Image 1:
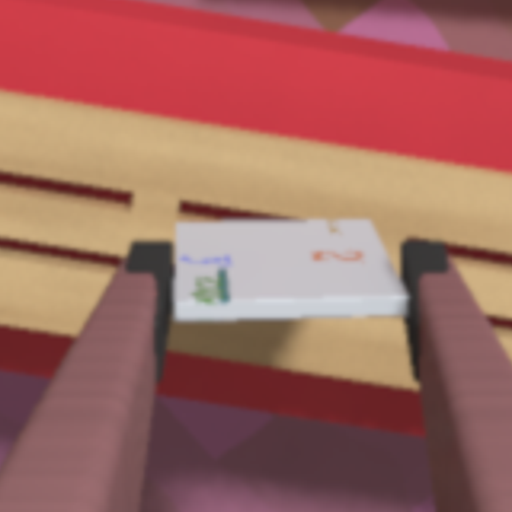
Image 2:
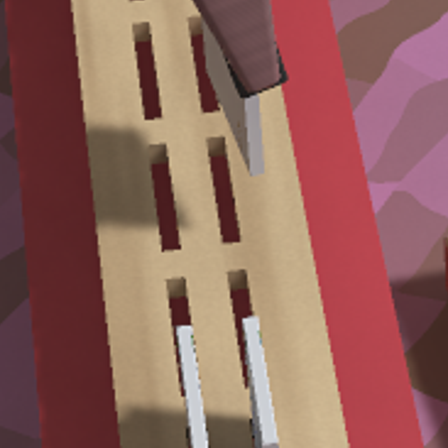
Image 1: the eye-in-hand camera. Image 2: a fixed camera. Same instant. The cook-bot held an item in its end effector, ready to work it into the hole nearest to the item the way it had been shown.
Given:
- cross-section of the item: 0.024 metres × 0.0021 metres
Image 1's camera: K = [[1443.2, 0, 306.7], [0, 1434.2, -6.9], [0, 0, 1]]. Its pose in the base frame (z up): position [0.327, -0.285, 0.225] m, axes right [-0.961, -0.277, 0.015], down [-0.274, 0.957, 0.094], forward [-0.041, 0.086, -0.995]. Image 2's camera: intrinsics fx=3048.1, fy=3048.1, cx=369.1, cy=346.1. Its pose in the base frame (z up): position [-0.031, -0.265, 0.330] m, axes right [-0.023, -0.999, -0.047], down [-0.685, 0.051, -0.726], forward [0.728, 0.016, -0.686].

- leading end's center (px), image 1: [273, 228]
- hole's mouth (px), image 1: [269, 224]
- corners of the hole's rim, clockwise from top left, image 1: [179, 199], [362, 228], [359, 249], [176, 219]
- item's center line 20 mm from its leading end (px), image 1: [284, 275]
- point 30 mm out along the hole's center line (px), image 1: [266, 291]
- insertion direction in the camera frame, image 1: [-0.02, -0.09, 1.00]
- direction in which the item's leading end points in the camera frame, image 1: [-0.09, -0.10, 0.99]
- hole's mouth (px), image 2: [223, 188]
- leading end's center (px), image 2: [235, 122]
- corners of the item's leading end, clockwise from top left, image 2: [206, 71], [220, 68], [264, 174], [250, 177]
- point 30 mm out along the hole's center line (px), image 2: [206, 27]
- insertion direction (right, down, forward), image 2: [0.05, 0.73, 0.69]
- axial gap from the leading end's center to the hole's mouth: 12 mm
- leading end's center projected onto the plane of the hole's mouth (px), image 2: [241, 187]
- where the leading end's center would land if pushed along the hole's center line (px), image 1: [273, 204]
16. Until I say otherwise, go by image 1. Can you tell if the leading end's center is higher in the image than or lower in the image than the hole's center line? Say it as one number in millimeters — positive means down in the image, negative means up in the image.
-3
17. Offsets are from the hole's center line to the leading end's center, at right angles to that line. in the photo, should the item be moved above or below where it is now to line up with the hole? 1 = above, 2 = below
2
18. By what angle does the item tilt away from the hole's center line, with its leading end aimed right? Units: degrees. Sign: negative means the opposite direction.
-4.0
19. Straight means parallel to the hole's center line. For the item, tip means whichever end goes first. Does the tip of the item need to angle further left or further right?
Further right
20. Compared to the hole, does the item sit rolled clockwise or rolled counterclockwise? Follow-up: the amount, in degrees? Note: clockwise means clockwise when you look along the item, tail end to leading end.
9.4 degrees counterclockwise
